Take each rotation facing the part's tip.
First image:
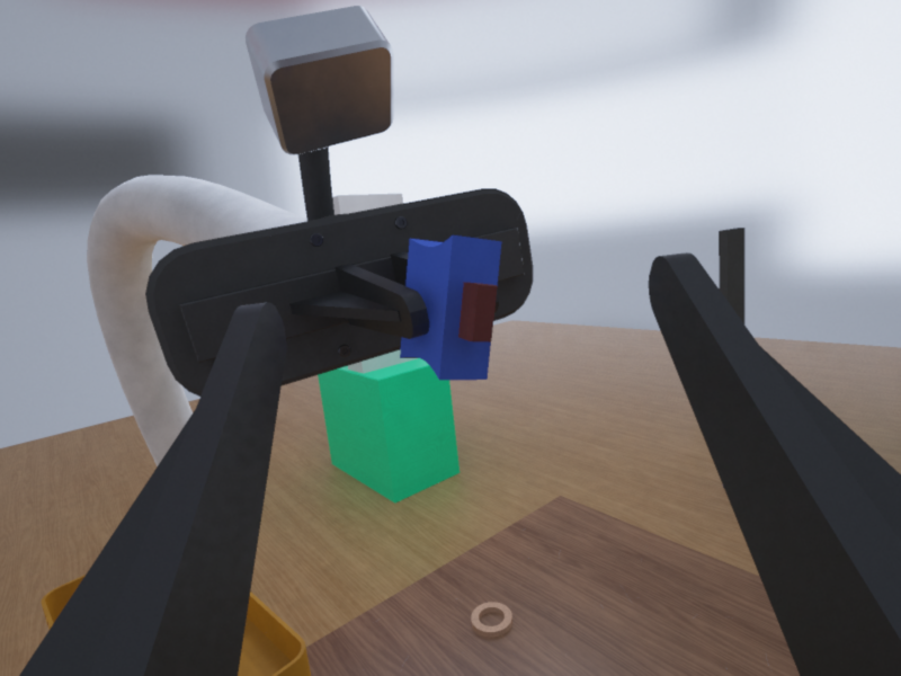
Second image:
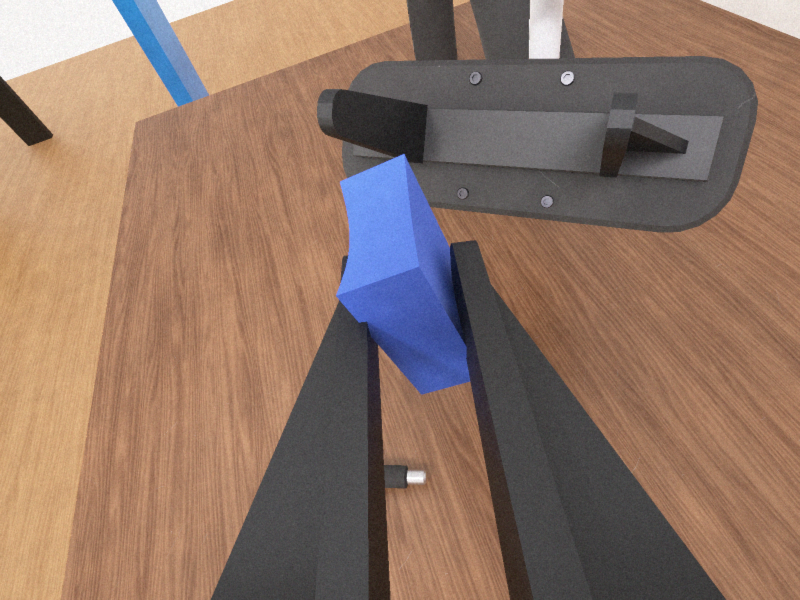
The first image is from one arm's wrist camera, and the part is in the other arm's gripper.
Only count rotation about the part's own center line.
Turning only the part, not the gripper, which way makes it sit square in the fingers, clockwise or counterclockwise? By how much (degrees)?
Counterclockwise, 18°
